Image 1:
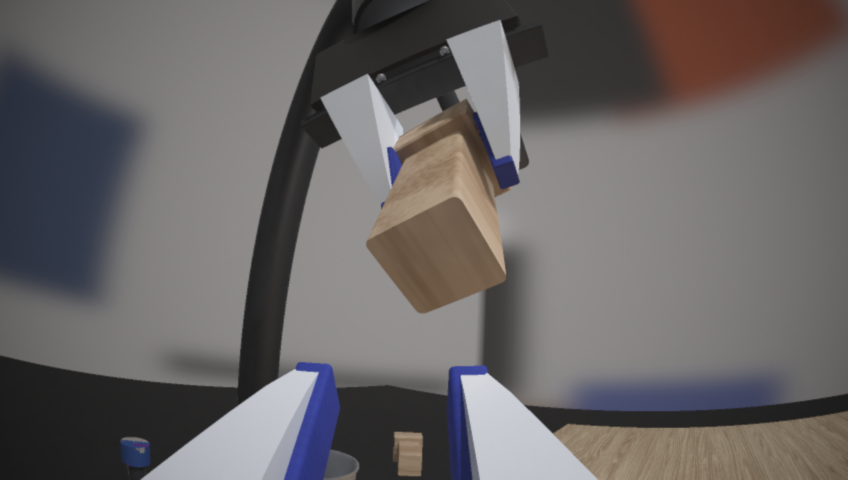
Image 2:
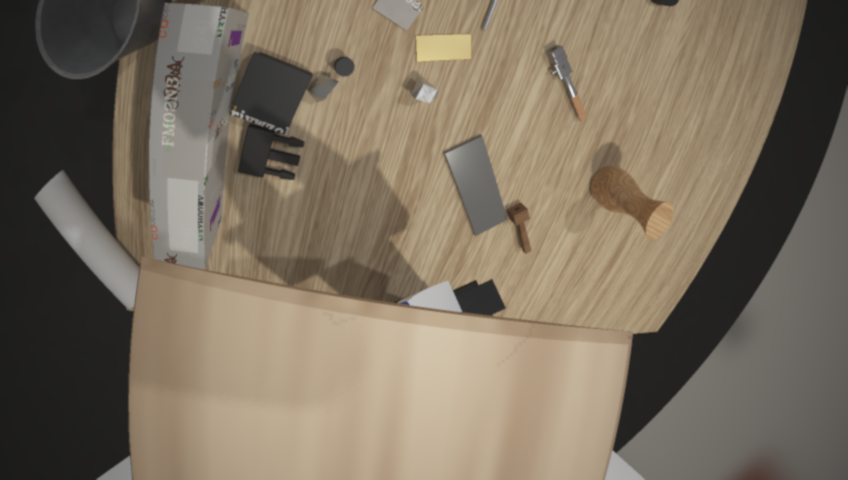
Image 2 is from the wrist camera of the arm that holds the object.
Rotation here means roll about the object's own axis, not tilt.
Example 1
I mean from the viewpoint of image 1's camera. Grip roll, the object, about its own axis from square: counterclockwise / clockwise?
counterclockwise
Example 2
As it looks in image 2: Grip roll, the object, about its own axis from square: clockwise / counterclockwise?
clockwise
